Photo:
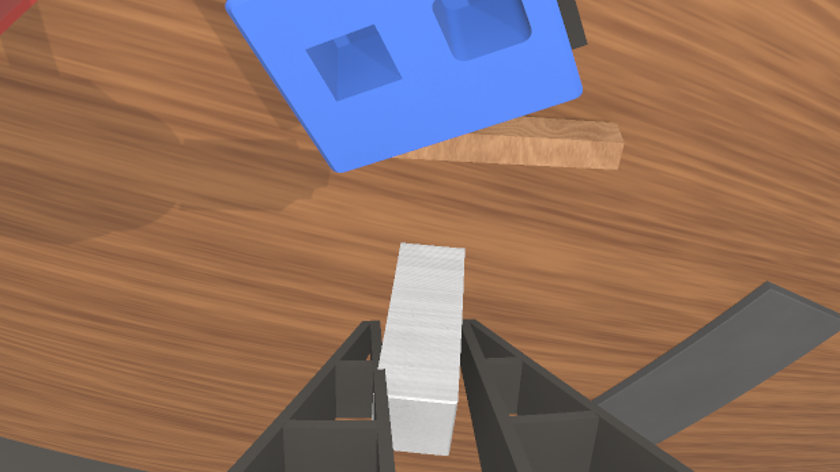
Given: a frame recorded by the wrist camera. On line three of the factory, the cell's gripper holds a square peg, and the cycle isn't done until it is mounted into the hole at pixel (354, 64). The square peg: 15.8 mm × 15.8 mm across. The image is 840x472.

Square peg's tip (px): (430, 271)
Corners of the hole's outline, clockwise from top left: (305, 49), (374, 24), (402, 79), (336, 101)
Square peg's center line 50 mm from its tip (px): (413, 414)
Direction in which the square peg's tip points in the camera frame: [0.15, -0.41, 0.90]
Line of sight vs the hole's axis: 37 degrees
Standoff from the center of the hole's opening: 32.7 mm
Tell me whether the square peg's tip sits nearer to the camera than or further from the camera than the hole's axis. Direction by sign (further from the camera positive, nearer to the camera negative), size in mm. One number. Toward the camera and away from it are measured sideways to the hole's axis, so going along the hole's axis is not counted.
+41.0
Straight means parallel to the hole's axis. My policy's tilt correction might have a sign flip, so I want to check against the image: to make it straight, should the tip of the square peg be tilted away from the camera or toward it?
The tip should be tilted toward the camera.
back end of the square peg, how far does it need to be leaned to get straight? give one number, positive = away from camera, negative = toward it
+19°
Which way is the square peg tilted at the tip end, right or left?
Right
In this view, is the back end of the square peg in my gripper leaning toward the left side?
Yes
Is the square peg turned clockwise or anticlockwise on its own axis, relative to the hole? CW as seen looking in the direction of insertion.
Clockwise
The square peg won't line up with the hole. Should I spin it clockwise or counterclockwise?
Spin it 24° counterclockwise.
